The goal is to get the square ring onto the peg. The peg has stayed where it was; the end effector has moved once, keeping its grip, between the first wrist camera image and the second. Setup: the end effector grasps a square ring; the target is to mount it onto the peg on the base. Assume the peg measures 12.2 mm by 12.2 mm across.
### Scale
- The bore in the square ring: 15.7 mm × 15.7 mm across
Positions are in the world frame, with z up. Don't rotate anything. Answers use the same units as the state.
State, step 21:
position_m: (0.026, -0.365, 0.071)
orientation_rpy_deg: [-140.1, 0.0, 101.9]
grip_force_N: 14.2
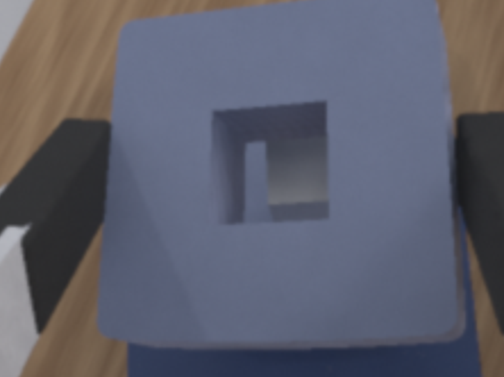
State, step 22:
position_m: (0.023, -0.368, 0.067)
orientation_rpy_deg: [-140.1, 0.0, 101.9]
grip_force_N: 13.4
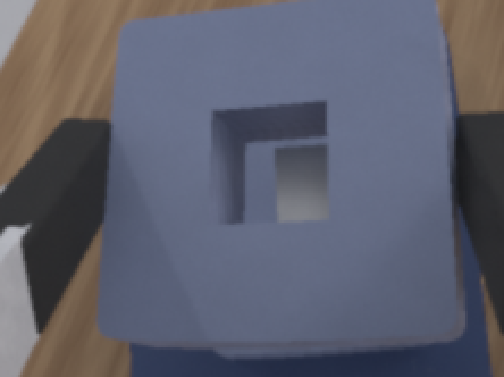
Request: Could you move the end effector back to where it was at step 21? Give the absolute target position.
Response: (0.026, -0.365, 0.071)
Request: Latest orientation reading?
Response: [-140.1, 0.0, 101.9]
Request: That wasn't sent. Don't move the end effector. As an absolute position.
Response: (0.023, -0.368, 0.067)
